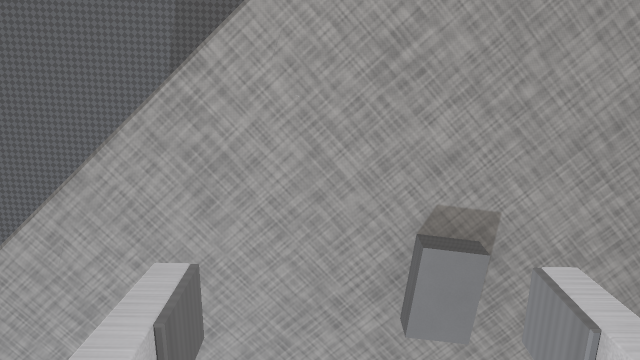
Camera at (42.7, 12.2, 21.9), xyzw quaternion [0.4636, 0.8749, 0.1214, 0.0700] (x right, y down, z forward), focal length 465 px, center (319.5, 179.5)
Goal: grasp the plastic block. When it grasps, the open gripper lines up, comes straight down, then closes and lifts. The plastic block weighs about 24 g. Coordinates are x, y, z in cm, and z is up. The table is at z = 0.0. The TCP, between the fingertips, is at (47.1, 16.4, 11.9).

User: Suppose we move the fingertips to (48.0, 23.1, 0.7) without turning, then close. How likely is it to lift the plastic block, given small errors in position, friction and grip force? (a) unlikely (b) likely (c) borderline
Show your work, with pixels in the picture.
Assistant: Open fingertips: (366, 264) and (523, 265)
Their height above the table: 0.7 cm
Way in: clear.
The fingers overlap it by 0.9 cm from their tips.
Width at the pads: 3.3 cm
Once gripped, the pads press on it head-on.
Weight: about 24 g
Center of mass: (442, 288), 1.3 cm horizontally from the middle of where it's gripped
The pads can hold that.
Answer: b

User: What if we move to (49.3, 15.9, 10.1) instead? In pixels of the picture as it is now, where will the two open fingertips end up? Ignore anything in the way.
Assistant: (166, 313) and (436, 316)

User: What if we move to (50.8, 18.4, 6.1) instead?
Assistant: (238, 318) and (440, 321)
